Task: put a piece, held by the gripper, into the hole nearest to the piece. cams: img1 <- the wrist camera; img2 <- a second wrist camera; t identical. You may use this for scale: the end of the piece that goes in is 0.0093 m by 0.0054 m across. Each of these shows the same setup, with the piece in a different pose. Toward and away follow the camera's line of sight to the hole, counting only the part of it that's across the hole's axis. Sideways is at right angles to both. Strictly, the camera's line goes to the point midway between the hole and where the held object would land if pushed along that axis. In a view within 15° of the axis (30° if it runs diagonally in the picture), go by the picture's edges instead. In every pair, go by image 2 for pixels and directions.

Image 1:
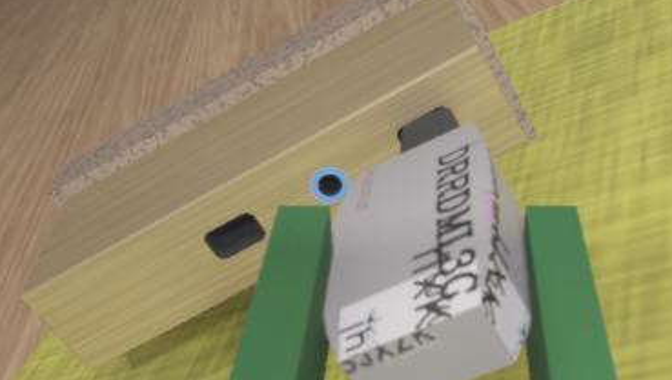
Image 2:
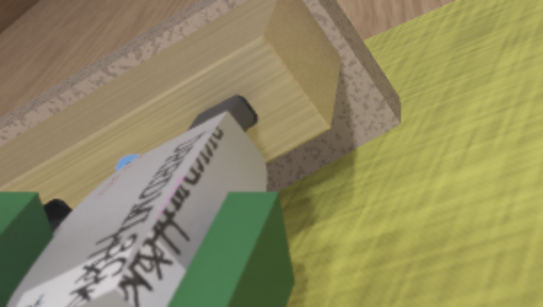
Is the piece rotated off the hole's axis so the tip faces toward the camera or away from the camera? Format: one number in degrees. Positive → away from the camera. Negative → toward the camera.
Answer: -7
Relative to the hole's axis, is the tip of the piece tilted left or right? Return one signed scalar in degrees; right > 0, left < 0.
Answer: 5
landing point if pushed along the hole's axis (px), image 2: (227, 112)

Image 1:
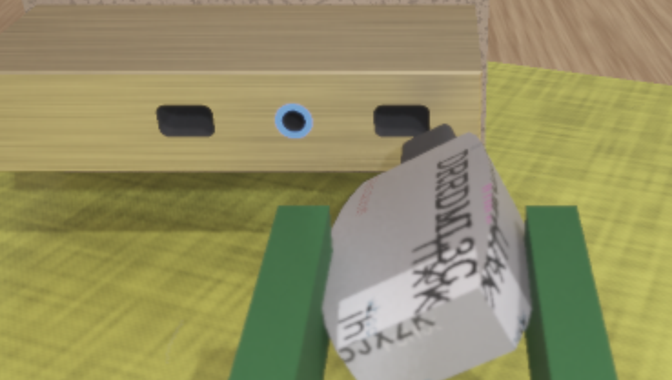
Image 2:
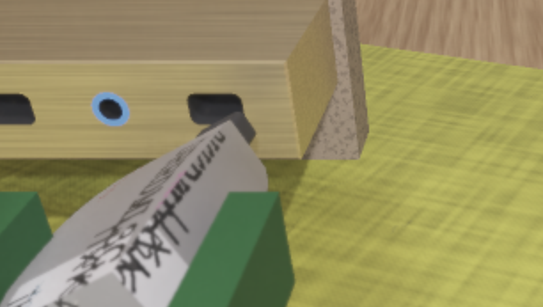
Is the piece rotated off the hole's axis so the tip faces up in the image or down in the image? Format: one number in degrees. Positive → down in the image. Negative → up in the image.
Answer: 3
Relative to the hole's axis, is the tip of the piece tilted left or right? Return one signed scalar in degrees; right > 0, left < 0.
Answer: 0
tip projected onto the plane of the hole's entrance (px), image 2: (244, 108)

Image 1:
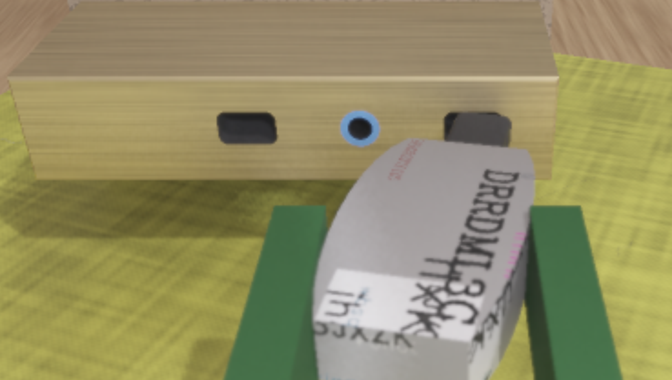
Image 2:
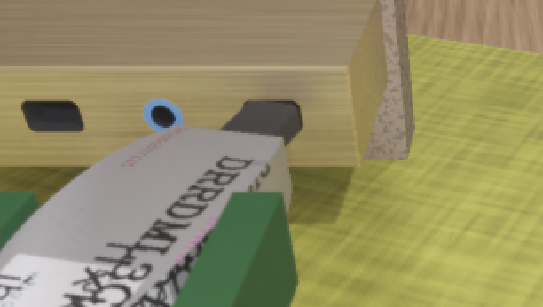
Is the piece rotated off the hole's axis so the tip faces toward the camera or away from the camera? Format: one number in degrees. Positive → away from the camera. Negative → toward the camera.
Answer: -8
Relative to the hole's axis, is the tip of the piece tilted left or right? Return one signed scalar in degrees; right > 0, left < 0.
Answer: 10
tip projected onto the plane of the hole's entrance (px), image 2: (280, 105)

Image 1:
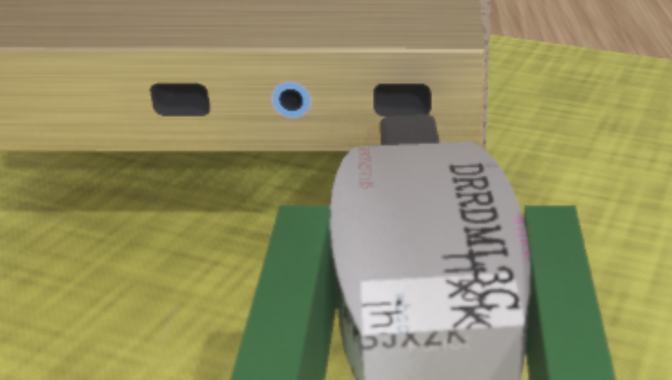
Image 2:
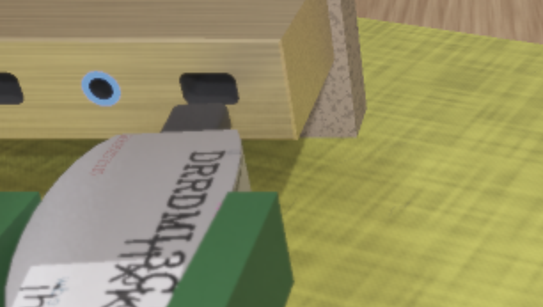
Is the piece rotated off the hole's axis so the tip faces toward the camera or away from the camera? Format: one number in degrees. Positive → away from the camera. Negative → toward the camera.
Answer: 4
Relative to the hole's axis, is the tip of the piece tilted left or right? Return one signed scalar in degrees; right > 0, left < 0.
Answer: -4
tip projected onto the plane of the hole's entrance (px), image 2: (217, 95)

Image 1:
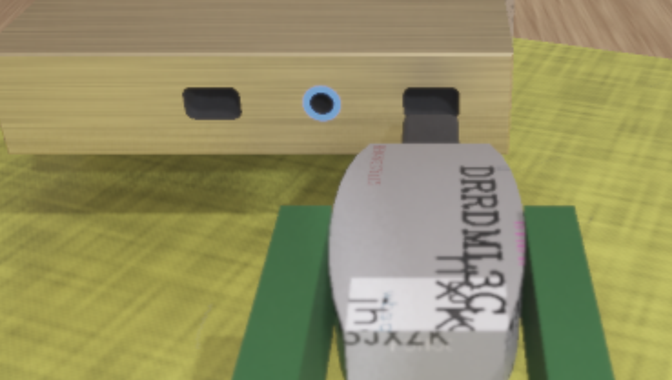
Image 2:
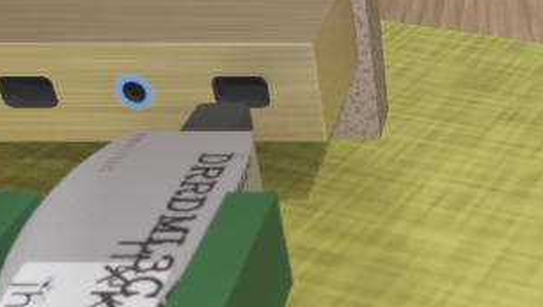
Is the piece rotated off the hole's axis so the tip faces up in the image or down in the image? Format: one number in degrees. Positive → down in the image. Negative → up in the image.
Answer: 0
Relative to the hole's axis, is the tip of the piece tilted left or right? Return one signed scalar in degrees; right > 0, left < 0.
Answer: 0
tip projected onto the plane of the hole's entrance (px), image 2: (241, 92)
